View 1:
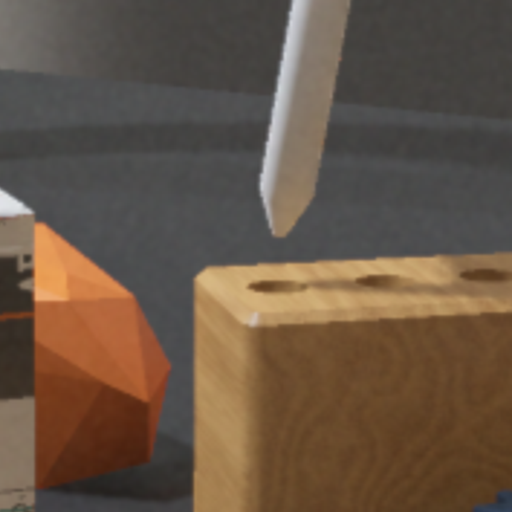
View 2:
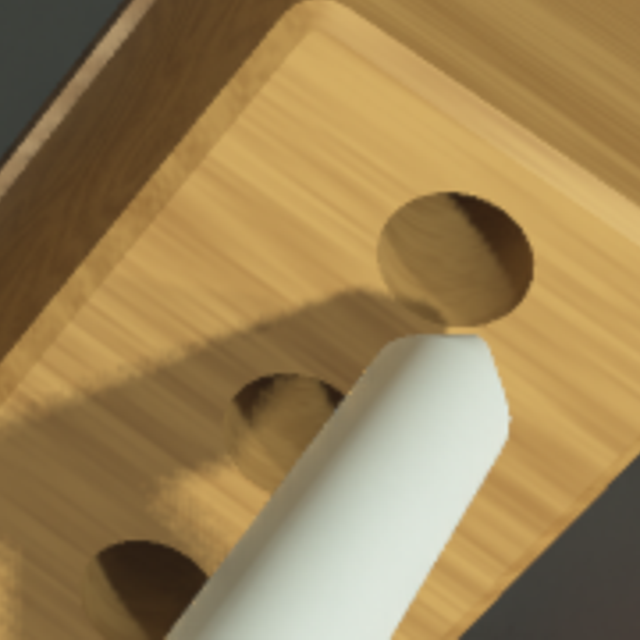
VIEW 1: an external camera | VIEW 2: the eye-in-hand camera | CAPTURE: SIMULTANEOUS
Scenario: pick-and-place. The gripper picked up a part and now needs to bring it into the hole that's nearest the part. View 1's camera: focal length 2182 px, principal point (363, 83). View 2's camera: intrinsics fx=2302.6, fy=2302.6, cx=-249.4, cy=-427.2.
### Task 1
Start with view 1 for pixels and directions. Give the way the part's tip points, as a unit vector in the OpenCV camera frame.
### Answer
[-0.18, 0.91, 0.37]
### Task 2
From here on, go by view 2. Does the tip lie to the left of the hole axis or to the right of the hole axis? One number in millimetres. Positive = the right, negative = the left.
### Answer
1
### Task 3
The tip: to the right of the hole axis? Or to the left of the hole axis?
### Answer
right
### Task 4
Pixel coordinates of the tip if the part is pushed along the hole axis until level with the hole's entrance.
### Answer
(470, 280)
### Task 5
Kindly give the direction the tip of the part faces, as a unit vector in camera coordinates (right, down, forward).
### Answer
[0.54, -0.14, 0.83]
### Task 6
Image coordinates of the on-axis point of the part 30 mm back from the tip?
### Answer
(318, 581)
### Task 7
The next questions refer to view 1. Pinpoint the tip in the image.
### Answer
(278, 234)
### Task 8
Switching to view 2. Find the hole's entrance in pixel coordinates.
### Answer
(454, 260)
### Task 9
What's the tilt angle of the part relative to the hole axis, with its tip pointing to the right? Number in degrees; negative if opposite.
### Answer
16
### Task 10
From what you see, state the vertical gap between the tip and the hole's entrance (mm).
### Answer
9 mm
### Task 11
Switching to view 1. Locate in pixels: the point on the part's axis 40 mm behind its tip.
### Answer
(319, 11)
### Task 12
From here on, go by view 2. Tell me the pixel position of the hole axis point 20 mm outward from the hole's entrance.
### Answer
(458, 434)
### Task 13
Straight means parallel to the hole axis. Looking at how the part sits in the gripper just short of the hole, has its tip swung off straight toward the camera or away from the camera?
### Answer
Its tip has swung 7° away from the camera.
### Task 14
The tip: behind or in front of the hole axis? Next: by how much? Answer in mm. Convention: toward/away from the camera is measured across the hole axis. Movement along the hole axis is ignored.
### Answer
behind, 1 mm
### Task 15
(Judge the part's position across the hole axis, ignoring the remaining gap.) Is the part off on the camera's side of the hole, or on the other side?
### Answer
the other side
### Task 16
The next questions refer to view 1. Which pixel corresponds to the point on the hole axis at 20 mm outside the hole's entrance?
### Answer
(279, 167)
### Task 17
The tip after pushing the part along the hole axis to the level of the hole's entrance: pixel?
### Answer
(278, 284)
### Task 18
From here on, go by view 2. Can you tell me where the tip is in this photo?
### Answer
(472, 350)
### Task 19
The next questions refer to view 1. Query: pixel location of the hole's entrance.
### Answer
(277, 286)
